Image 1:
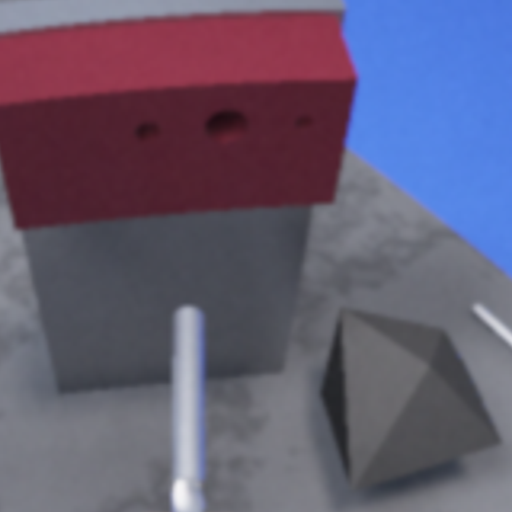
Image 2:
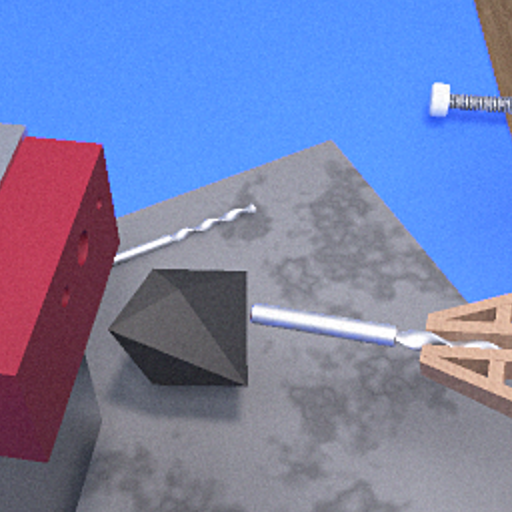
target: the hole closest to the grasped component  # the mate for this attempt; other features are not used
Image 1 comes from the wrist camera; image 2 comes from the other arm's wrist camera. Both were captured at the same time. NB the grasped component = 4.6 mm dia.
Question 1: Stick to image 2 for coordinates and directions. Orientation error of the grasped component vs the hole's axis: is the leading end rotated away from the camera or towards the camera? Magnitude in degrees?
away, 7°
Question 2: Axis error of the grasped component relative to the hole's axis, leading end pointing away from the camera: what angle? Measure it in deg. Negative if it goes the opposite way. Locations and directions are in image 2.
7
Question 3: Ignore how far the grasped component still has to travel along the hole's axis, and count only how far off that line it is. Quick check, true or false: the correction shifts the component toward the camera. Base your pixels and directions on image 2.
True
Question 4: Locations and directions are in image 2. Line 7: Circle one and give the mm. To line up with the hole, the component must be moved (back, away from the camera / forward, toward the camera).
Forward, toward the camera, 2.6 mm
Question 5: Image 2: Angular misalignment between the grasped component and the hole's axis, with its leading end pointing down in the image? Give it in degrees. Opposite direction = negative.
-2
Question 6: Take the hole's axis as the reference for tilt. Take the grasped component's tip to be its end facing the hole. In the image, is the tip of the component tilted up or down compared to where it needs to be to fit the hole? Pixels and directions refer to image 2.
up
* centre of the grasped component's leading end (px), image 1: [188, 314]
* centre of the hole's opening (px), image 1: [148, 131]
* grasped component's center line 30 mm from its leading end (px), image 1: [188, 475]
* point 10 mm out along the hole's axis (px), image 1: [152, 169]
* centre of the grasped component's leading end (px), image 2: [252, 312]
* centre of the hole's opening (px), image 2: [65, 296]
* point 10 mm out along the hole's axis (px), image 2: [108, 302]
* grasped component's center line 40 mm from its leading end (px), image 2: [435, 343]
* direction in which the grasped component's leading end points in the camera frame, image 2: [-0.95, -0.15, 0.26]
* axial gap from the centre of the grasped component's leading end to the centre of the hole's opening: 42.0 mm
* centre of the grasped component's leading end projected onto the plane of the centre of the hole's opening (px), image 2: [69, 290]
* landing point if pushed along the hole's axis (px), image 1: [163, 134]
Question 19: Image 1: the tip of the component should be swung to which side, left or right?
left
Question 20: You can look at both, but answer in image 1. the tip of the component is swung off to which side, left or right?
right
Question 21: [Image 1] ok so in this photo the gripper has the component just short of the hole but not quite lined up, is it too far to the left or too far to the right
too far to the right
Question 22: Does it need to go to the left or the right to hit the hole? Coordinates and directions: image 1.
left
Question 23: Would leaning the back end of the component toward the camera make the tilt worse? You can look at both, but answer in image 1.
Yes
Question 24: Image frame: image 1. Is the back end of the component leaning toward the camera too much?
Yes
